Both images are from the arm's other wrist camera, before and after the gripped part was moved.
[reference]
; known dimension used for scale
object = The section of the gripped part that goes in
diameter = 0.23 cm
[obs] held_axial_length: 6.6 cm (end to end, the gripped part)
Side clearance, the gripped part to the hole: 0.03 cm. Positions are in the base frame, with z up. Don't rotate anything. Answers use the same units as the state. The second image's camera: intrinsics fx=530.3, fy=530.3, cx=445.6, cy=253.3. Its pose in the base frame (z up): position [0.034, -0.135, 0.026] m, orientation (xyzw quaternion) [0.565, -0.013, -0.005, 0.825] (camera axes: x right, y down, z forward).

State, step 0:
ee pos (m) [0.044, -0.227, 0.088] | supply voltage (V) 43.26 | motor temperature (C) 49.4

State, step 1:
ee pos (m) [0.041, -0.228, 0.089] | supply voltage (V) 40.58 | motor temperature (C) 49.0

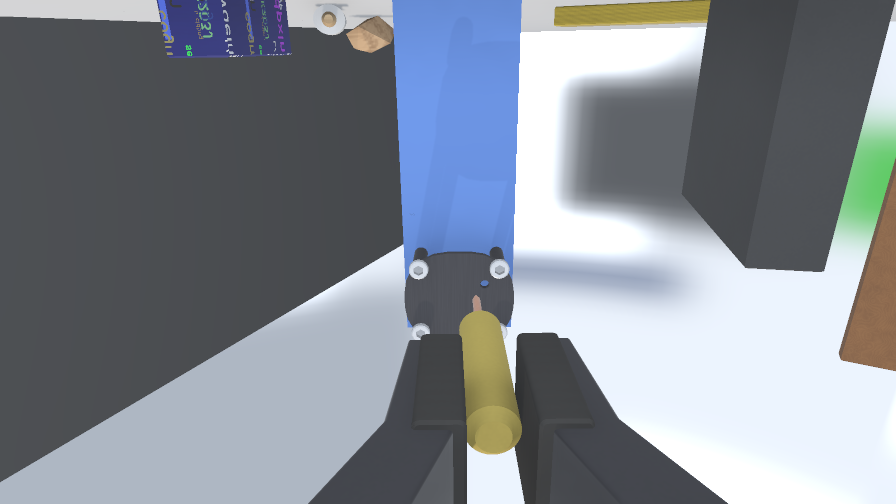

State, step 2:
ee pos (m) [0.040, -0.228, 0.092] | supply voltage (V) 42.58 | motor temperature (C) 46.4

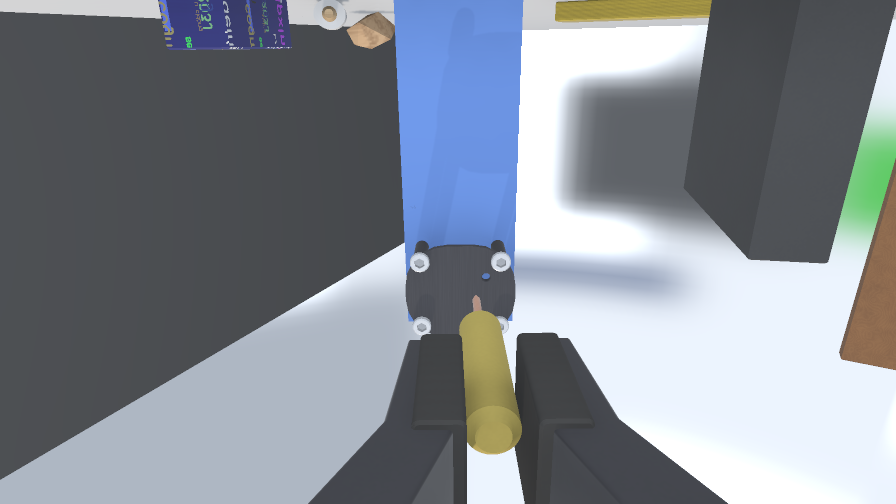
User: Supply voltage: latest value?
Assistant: 42.58 V

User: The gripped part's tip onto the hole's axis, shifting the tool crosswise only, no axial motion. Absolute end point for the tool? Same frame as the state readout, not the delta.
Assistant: [0.045, -0.228, 0.097]

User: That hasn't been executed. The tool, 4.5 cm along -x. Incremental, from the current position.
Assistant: [-0.045, 0.000, 0.000]

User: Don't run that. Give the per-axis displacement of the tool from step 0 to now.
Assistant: [-0.004, -0.001, 0.004]
